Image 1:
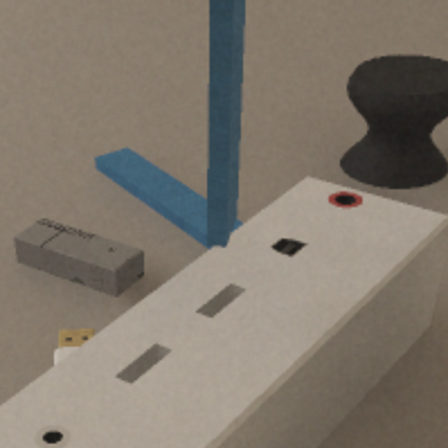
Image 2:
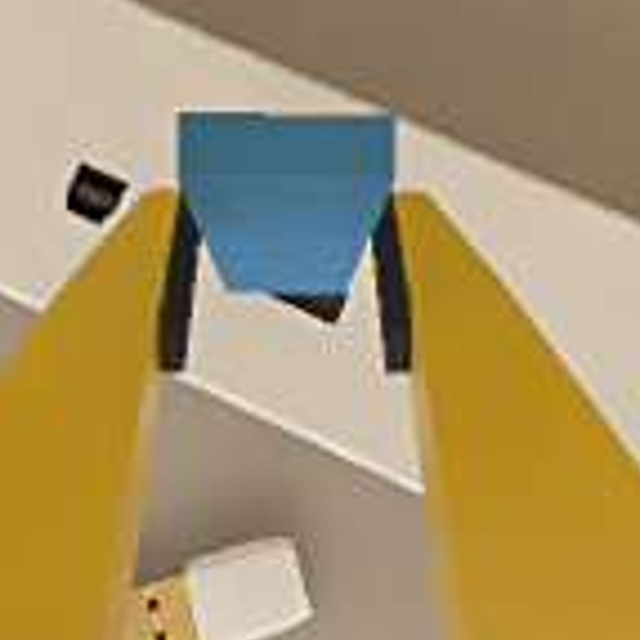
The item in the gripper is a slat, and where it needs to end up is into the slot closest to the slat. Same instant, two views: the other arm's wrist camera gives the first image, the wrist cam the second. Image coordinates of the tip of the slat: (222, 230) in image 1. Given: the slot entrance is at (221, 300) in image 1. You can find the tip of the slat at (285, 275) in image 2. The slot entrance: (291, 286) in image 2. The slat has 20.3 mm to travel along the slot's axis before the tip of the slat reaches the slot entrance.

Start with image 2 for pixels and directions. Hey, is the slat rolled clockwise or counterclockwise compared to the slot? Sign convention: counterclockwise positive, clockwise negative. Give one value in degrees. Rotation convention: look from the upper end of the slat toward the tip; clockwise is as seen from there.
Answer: 23.8
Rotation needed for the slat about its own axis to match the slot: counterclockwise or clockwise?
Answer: clockwise
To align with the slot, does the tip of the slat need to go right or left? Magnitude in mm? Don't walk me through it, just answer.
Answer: right, 1 mm
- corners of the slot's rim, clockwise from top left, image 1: (194, 311), (230, 283), (247, 289), (211, 318)
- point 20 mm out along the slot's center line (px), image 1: (223, 233)
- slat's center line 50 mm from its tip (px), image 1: (227, 22)
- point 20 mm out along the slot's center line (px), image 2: (292, 273)
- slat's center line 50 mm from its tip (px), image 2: (286, 227)
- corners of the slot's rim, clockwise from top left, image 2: (249, 247), (349, 293), (335, 326), (234, 279)
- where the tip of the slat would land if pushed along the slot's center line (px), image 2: (285, 289)
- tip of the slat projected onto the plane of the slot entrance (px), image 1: (220, 298)
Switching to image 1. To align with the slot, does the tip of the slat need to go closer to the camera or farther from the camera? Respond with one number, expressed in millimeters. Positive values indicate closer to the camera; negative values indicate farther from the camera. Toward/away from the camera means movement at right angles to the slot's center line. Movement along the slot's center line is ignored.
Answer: 1
